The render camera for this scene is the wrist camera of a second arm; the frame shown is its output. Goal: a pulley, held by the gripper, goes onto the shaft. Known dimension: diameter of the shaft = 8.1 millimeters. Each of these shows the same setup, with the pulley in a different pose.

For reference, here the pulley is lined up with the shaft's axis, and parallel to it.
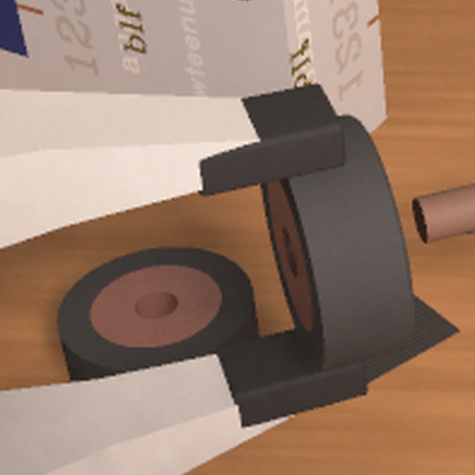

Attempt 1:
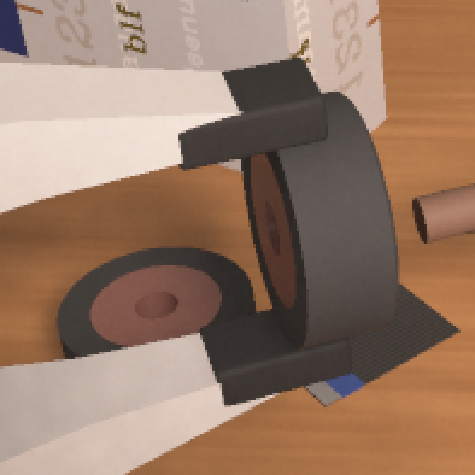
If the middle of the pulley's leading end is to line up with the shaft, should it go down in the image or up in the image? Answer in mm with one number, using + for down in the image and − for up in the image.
+4
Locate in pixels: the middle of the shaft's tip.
(419, 220)
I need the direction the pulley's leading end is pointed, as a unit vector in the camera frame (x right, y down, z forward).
[0.90, -0.19, 0.39]

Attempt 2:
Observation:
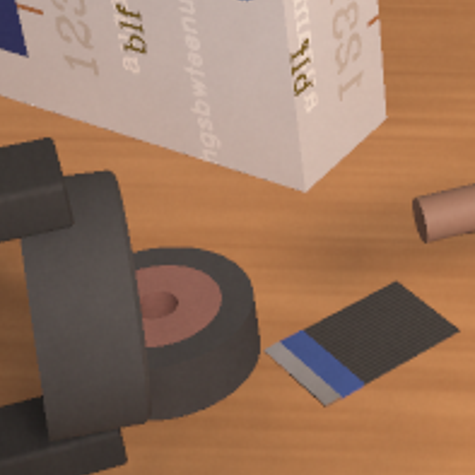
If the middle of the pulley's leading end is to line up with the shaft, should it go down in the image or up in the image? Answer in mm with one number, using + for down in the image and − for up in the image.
-1
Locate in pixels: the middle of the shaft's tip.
(419, 220)
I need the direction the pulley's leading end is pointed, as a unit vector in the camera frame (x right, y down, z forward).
[0.93, -0.14, 0.35]

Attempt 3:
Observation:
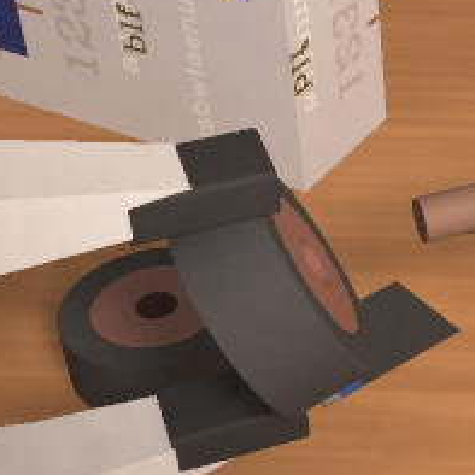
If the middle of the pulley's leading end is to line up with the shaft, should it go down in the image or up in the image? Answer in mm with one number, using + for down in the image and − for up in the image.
-3
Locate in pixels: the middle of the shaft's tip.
(419, 220)
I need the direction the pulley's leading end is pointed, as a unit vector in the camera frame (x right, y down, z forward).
[0.86, -0.51, 0.00]

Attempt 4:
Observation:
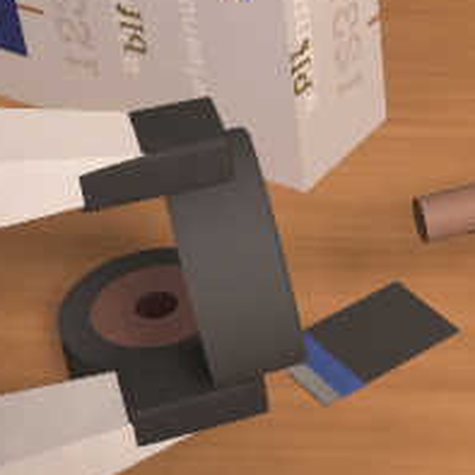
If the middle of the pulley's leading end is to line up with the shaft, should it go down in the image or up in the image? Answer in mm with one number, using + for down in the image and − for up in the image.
+2
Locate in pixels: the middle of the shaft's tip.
(419, 220)
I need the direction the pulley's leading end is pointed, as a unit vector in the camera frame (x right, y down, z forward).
[0.94, -0.24, 0.25]

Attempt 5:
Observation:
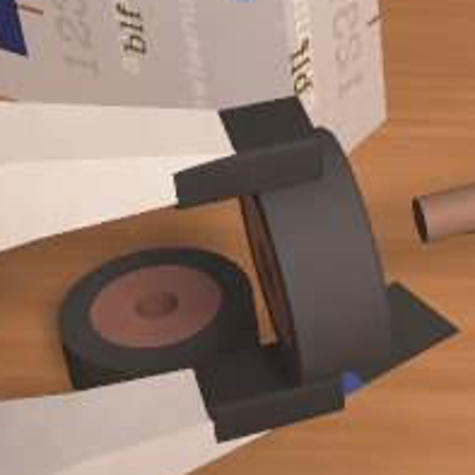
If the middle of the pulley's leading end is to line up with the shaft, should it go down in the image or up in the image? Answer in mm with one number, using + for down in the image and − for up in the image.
-1
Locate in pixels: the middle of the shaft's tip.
(419, 220)
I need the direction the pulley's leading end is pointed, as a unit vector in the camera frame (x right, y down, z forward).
[0.91, -0.25, 0.32]

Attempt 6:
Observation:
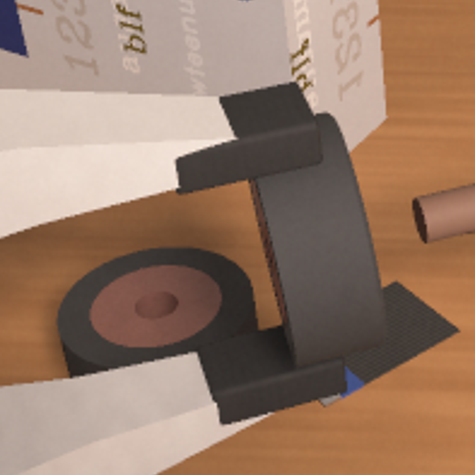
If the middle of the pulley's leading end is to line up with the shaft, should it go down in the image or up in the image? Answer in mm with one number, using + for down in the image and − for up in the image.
+1
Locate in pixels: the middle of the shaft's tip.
(419, 220)
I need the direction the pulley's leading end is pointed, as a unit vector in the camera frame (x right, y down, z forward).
[0.94, -0.22, 0.26]

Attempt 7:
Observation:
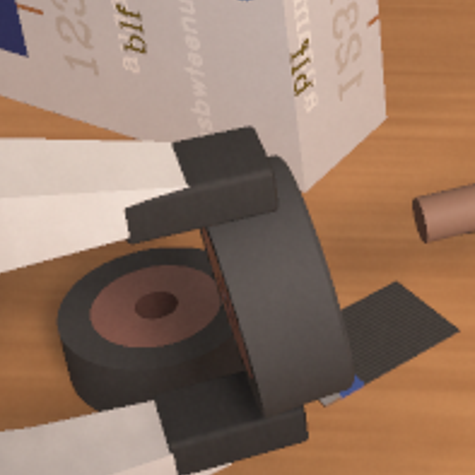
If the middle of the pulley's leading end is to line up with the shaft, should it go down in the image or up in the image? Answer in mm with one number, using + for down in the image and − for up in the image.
-4
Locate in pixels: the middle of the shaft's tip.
(419, 220)
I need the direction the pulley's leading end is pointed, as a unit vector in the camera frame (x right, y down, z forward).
[0.91, -0.29, 0.29]
